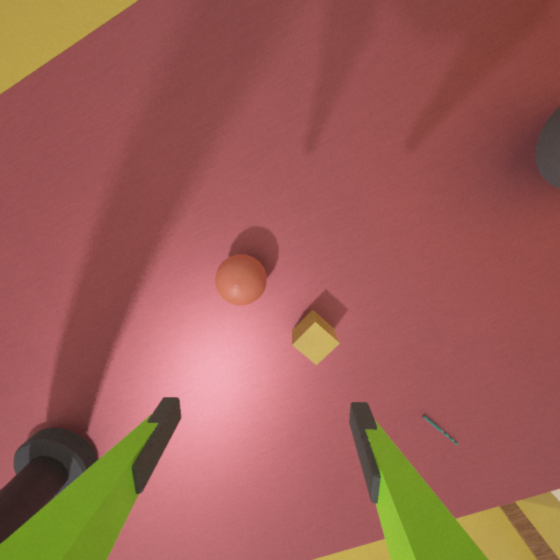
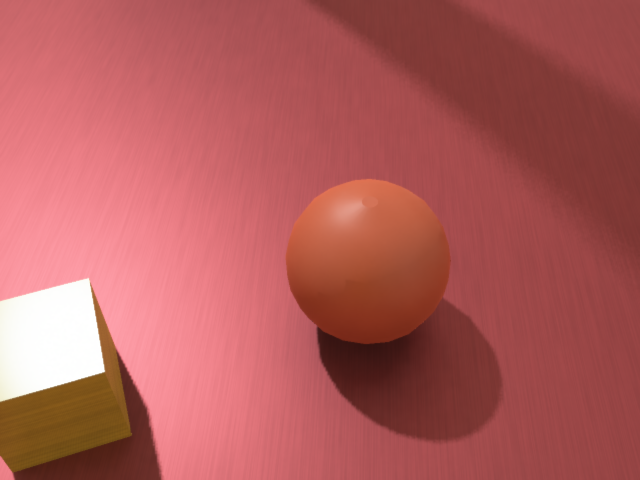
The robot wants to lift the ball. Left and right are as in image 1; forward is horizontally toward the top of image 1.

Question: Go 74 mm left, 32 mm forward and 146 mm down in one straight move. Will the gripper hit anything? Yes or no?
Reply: Yes
